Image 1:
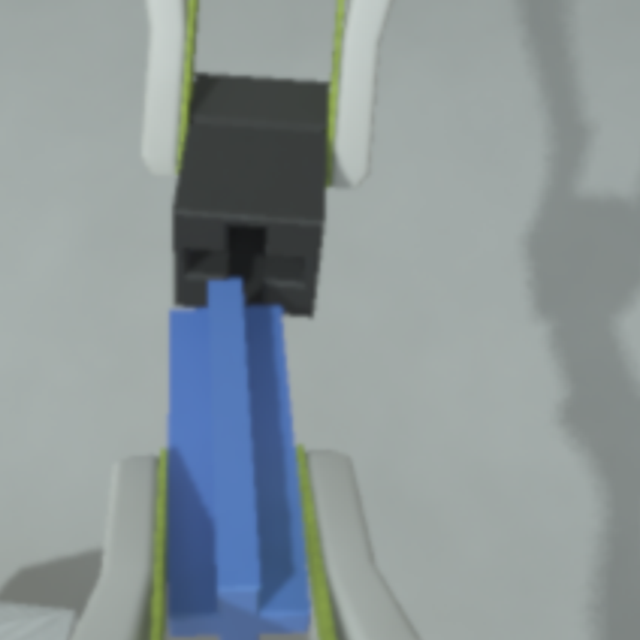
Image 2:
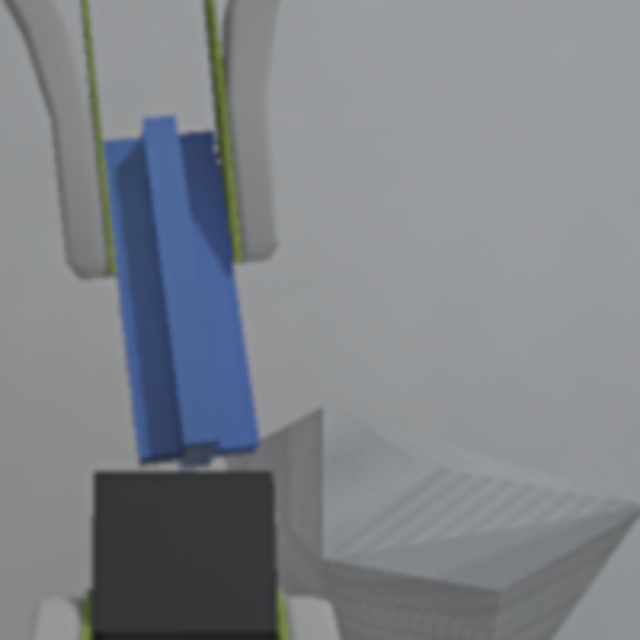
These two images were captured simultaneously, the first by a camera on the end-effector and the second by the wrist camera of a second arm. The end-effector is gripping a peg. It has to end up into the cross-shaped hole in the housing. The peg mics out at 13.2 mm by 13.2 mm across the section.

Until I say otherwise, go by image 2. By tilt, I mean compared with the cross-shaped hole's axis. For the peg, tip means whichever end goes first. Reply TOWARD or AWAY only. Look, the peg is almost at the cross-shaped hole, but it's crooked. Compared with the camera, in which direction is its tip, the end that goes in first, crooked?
AWAY
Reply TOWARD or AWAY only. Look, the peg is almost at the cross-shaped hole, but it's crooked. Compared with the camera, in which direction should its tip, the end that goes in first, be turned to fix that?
TOWARD
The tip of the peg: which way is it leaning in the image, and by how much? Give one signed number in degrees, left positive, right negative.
-6.9°
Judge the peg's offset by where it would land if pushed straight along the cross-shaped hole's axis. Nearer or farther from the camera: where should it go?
nearer
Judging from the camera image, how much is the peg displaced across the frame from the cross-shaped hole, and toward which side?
1.9 mm toward the right
